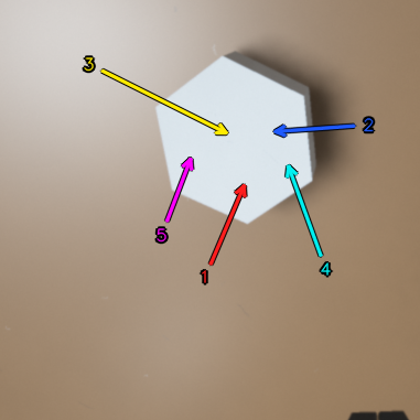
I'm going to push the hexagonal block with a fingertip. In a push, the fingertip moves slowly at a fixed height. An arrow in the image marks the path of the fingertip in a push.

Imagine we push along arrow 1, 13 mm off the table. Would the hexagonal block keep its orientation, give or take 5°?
No.
